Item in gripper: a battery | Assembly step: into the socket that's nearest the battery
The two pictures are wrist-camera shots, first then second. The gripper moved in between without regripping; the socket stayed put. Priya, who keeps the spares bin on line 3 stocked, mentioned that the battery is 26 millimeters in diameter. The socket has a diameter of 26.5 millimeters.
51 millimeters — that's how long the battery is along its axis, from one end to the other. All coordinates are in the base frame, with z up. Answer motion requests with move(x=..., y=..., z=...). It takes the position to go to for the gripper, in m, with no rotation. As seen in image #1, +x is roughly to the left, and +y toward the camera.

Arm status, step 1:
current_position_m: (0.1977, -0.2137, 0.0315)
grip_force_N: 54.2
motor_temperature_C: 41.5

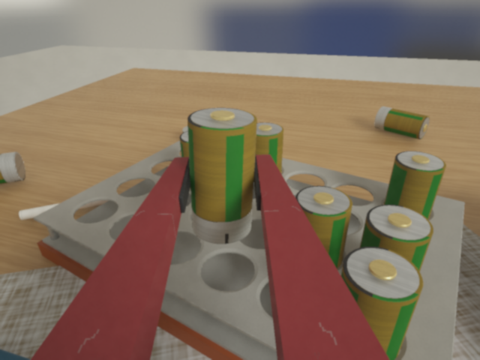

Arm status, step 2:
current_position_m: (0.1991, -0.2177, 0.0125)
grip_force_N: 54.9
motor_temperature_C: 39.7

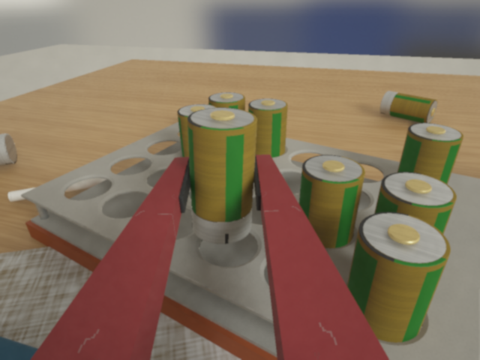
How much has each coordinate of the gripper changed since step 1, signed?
(0.0014, -0.0040, -0.0190)
